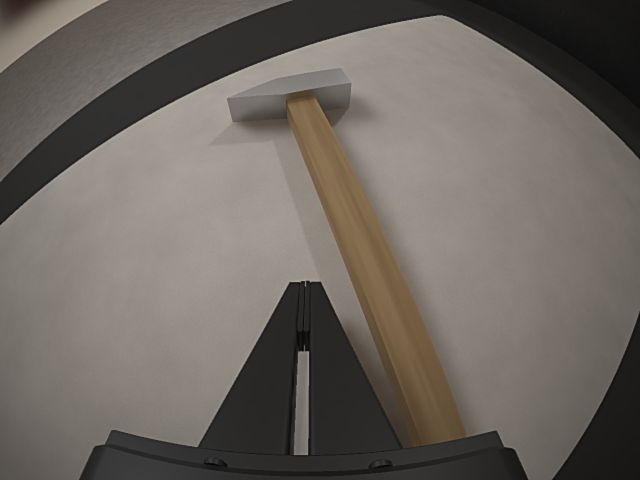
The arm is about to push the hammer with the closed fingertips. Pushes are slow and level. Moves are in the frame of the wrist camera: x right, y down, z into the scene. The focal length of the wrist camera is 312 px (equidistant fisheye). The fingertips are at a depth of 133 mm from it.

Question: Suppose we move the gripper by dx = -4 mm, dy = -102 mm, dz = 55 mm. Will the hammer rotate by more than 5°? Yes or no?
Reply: Yes
